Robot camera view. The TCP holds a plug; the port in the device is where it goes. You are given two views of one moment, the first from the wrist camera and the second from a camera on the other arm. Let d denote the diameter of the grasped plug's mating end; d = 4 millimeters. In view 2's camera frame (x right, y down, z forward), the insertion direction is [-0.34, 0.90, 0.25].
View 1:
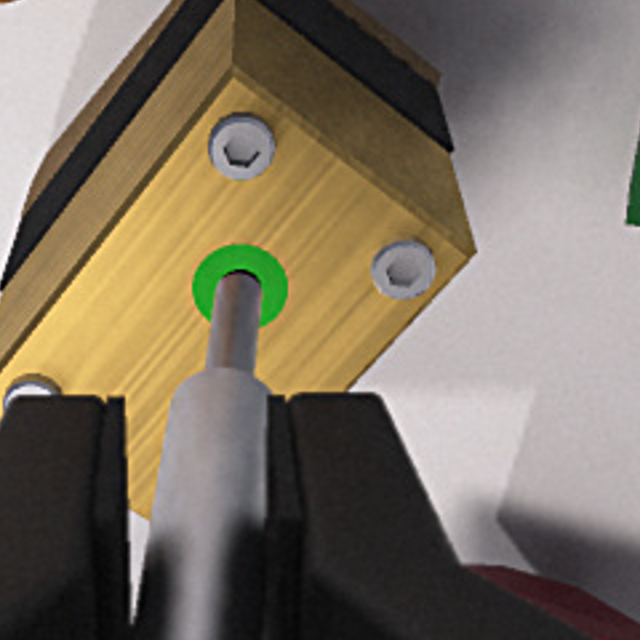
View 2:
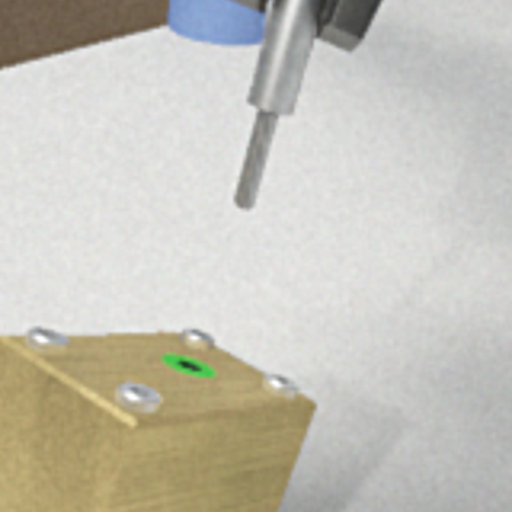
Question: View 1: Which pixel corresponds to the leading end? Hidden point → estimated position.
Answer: [239, 290]
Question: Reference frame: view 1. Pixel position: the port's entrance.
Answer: [240, 288]
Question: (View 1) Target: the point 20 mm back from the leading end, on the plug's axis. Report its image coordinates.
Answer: [222, 429]
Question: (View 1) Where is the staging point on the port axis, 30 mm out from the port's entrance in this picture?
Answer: [236, 435]
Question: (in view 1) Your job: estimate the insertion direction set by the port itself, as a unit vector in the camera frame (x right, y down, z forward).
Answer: [0.03, -0.54, 0.84]
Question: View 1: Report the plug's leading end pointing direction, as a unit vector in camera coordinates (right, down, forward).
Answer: [0.08, -0.63, 0.78]
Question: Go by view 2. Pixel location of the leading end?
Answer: [242, 207]
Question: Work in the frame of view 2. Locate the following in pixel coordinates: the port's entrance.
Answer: [189, 366]
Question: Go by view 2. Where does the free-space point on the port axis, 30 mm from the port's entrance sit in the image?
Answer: [243, 202]
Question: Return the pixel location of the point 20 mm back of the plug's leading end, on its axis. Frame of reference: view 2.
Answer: [272, 97]
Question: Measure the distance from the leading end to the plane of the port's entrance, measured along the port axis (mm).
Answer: 27.6
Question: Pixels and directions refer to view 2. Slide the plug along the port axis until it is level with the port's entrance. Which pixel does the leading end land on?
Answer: [195, 347]
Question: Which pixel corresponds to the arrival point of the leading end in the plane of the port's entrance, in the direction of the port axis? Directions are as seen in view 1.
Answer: [242, 171]
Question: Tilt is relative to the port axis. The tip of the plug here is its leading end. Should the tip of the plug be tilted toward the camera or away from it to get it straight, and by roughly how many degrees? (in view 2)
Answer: Toward the camera, 5.9°
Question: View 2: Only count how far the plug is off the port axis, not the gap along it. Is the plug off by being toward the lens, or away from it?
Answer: Away from the lens, 12.7 mm.
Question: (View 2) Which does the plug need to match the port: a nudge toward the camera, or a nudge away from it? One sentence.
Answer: It needs a nudge toward the camera.
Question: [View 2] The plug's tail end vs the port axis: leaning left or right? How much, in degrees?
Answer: 2.9° left
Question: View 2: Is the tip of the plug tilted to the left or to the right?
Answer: The tip is tilted to the right.
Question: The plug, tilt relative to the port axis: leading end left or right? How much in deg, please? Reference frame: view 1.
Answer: 2.8° right
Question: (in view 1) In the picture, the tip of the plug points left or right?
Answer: right
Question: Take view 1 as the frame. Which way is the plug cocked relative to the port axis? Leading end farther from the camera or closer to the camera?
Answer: closer
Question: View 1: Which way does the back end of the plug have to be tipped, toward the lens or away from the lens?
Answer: Toward the lens
